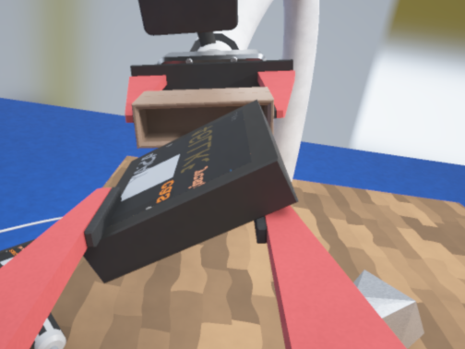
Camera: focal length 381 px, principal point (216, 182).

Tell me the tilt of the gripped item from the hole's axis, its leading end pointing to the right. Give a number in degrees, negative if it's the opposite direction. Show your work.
Leading end at (199, 144)
50 mm back along its center line: (188, 201)
If it were straight, that would be at (188, 201)
The difference has a component of 0.0 px to the left
At about 3.58 px/mm, that's 0.0 / 3.58 = 0.0 mm
Its back end leans asin(0.0 / 50) = 0° that way
Answer: 0
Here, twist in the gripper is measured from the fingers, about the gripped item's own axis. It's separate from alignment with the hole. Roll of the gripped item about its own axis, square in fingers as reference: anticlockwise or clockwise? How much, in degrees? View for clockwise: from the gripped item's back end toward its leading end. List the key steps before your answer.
Across its leading end, its midline runs from (140, 172) to (262, 114)
Square in the fingers, that would run from (131, 146) to (268, 142)
So it's rolled about 25° anticlockwise
Answer: anticlockwise, 25 degrees
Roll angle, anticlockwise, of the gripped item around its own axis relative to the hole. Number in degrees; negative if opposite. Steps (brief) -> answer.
Across its leading end, its midline runs from (140, 172) to (262, 114)
Matched to the hole, that would run from (131, 146) to (268, 142)
So it's rolled about 25° anticlockwise
Answer: 25
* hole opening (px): (203, 124)
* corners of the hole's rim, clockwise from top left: (137, 110), (268, 105), (267, 139), (142, 143)
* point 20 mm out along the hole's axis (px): (201, 137)
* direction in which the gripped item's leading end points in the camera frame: [0.02, -0.41, 0.91]
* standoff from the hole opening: 26.5 mm
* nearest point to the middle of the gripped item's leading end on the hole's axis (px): (200, 142)
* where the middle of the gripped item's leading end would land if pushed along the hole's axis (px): (203, 126)
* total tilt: 0 degrees
